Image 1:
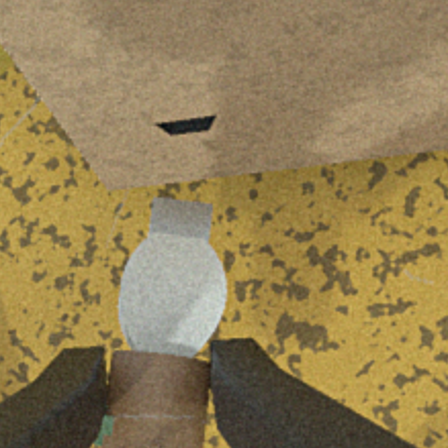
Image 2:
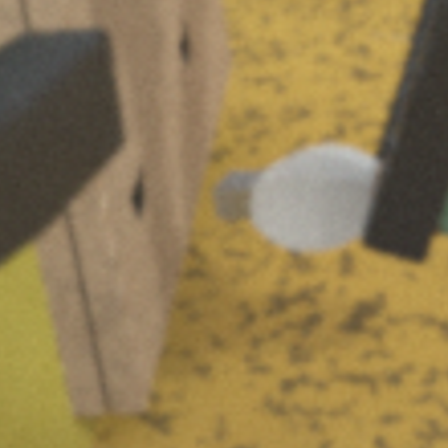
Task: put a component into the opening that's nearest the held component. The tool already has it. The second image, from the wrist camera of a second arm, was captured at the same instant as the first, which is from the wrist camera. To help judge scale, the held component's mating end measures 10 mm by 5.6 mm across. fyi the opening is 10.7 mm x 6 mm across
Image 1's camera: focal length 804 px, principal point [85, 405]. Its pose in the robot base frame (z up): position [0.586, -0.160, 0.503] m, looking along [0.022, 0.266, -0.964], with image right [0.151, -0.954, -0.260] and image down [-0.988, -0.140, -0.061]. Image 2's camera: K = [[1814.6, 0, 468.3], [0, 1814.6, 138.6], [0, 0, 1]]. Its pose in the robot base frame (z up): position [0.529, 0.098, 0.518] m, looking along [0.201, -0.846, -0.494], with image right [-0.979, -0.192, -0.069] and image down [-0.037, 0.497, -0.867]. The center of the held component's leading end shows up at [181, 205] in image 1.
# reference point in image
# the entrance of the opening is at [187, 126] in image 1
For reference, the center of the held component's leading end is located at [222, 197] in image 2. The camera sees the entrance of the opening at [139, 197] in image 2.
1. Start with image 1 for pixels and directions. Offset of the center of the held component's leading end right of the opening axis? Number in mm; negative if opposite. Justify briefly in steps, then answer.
Leading end at [181, 205], opening at [187, 126]
Gap along the axis ≈ 13.6 mm
Pushed straight in, it lands at [178, 127]
Its miss has a component of 9.5 px left
Scale that way ≈ 5.93 px/mm
Offset = 9.5 / 5.93 = 1.6 mm
Final answer: -1.6
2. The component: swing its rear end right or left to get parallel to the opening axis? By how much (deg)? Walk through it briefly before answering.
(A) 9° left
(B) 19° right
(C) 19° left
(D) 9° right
Leading end at [181, 205]
30 mm back along its center line: [159, 379]
If it were straight, that would be at [188, 380]
The difference has a component of 28.9 px left
At about 6.03 px/mm, that's 28.9 / 6.03 = 4.8 mm
Its rear end leans asin(4.8 / 30) = 9° that way, so its leading end points right
Final answer: D
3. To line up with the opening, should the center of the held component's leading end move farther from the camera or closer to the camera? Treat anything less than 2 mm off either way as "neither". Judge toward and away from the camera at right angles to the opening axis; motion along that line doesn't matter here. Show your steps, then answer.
Image 1: leading end at [181, 205], opening at [187, 126]
Image 2: leading end at [222, 197], opening at [139, 197]
Let g be the gap along the axis, d the offset away from image 1's camera, and s the offset to the right in image 1
s ≈ -1.6 mm
In image 1 it looks 12.6 mm out along the axis: 0.92 g + 0.39 d = 12.6
In image 2 it looks 0.8 mm across the axis (down is positive): 0.92 d - 0.4 s = 0.8
Solving: g = 13.6 mm, d = 0.2 mm
Final answer: neither
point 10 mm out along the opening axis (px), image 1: [190, 183]
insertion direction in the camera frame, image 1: [-0.03, -1.00, 0.07]
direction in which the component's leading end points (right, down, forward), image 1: [0.13, -0.99, 0.06]
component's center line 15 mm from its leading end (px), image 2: [313, 197]
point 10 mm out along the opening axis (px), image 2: [201, 193]
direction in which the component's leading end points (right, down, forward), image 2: [-0.98, 0.01, 0.19]
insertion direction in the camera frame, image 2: [-1.00, 0.06, 0.04]
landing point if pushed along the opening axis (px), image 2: [137, 202]
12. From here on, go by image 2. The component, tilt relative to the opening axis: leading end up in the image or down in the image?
up
